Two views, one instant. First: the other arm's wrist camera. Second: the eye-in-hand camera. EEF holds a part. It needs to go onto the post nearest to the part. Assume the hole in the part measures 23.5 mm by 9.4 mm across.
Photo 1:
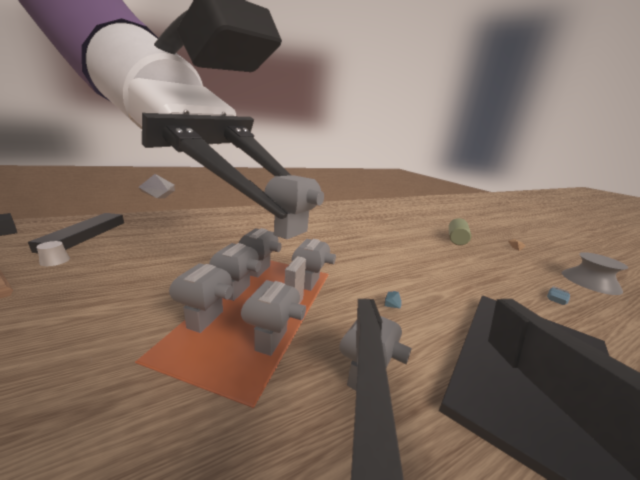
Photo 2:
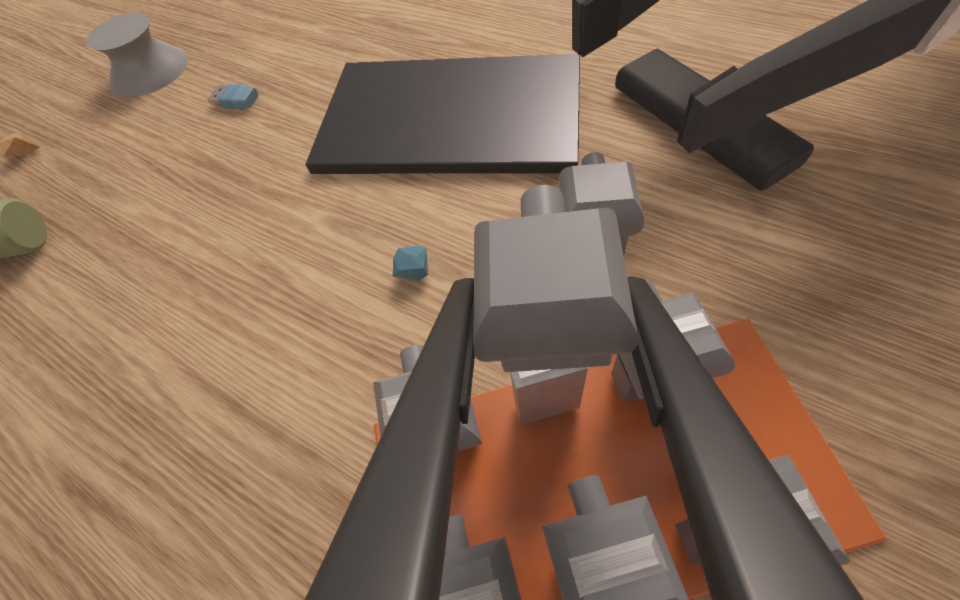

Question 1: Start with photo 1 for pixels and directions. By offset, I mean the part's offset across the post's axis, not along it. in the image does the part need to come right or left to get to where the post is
right
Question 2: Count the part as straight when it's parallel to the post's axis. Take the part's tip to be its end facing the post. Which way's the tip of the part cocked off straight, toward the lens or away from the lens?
Toward
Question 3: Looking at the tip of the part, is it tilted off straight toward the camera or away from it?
Toward
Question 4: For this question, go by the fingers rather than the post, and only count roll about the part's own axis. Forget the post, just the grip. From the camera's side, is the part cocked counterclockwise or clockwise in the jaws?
counterclockwise
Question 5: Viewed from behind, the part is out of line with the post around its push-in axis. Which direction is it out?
Clockwise
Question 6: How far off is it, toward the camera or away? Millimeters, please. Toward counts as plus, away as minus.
-1.9 mm
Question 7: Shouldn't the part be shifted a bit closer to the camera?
Yes
